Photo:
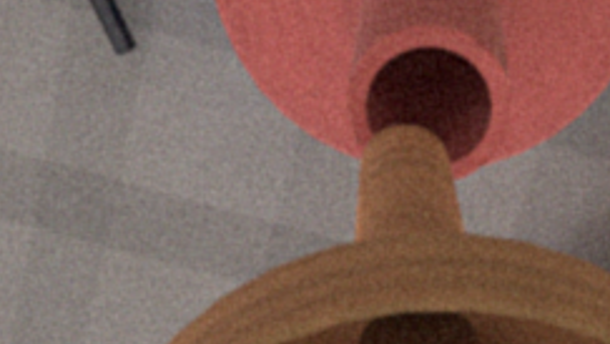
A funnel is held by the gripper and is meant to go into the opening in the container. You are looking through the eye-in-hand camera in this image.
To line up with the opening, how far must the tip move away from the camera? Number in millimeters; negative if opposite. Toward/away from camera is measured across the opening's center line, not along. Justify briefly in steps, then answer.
Tip at (404, 167), opening at (428, 108)
Gap along the axis ≈ 2.6 mm
Pushed straight in, it lands at (405, 159)
Its miss has a component of 52.1 px away from the camera
Scale that way ≈ 8.29 px/mm
Offset = 52.1 / 8.29 = 6.3 mm
Answer: -6.3
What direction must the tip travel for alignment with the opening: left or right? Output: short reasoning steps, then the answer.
Tip at (404, 167), opening at (428, 108)
Gap along the axis ≈ 2.6 mm
Pushed straight in, it lands at (405, 159)
Its miss has a component of 21.5 px left
Scale that way ≈ 8.72 px/mm
Offset = 21.5 / 8.72 = 2.5 mm
Answer: right
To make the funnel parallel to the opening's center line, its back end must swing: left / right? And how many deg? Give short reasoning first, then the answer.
Tip at (404, 167)
30 mm back along its center line: (412, 276)
If it were straight, that would be at (398, 282)
The difference has a component of 14.0 px right
At about 10.24 px/mm, that's 14.0 / 10.24 = 1.4 mm
Its back end leans asin(1.4 / 30) = 3° that way, so its tip points left
Answer: left, 3 deg
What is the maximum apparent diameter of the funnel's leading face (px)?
89 px
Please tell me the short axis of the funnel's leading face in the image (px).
84 px
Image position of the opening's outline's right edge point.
(492, 111)
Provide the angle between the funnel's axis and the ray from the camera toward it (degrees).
21 deg
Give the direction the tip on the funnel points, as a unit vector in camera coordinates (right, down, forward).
[-0.04, -0.49, 0.87]
